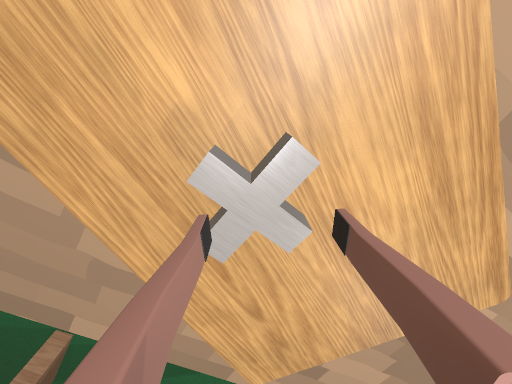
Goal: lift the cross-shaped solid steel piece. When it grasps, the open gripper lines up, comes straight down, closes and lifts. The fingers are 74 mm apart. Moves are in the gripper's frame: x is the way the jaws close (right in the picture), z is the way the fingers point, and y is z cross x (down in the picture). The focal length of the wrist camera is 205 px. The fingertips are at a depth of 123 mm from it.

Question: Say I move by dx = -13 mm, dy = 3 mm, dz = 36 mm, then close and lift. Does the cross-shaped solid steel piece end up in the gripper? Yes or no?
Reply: Yes
